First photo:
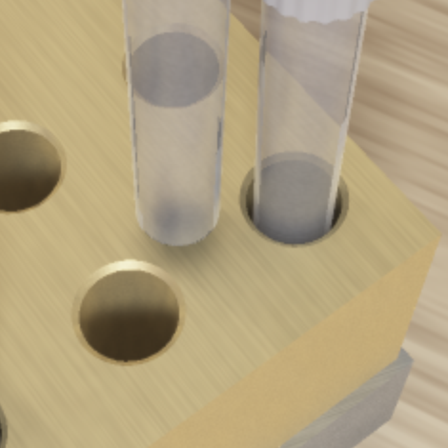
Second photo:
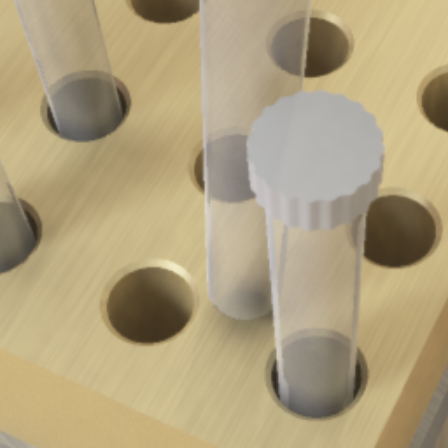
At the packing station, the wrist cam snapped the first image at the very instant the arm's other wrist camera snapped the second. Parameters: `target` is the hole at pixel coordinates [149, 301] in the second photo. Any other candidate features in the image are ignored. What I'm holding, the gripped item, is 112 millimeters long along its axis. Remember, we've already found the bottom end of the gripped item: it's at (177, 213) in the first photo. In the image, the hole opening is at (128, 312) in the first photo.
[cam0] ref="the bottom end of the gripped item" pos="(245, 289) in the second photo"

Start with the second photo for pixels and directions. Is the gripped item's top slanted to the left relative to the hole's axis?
no

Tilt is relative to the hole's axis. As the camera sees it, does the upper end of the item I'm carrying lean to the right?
Yes

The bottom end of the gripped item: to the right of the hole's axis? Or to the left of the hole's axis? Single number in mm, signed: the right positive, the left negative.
16.7

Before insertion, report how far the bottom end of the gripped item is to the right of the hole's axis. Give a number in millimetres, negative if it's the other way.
16.7
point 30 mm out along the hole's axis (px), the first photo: (110, 220)
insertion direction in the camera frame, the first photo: [0.02, 0.43, 0.90]
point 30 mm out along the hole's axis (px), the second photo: (121, 202)
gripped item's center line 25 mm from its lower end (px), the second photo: (248, 206)
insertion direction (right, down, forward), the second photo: [0.02, 0.43, 0.90]
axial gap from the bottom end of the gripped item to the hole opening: 3.4 mm
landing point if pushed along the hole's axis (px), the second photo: (246, 299)
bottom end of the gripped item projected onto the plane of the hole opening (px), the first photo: (178, 223)
